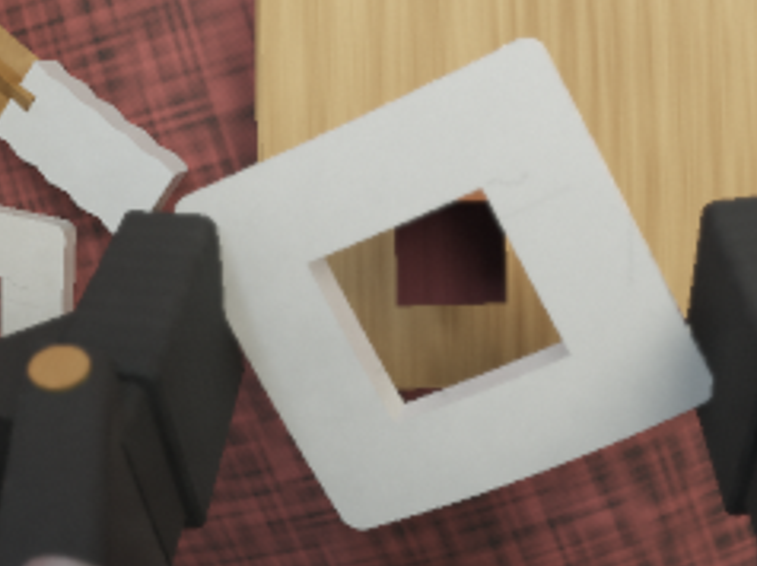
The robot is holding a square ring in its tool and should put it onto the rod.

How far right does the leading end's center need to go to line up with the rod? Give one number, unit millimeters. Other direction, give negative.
0.6
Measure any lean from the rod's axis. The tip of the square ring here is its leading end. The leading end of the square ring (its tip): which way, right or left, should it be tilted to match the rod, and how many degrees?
Left, 8°
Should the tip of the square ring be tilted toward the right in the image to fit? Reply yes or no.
no
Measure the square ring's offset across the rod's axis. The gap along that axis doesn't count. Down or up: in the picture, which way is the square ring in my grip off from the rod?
down
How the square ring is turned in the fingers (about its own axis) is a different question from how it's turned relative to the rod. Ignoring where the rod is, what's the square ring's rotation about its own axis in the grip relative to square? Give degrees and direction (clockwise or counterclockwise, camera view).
25° counterclockwise
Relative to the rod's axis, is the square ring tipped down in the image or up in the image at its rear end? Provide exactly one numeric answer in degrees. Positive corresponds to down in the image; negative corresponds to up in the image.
3
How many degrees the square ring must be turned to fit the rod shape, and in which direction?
25° clockwise
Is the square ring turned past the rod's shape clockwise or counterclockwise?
counterclockwise
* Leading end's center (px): (444, 296)
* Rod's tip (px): (450, 253)
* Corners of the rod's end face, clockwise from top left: (393, 201), (505, 198), (507, 303), (396, 306)
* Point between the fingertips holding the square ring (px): (460, 302)
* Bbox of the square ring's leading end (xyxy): [188, 29, 714, 510]
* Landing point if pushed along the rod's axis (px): (445, 284)
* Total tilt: 9°
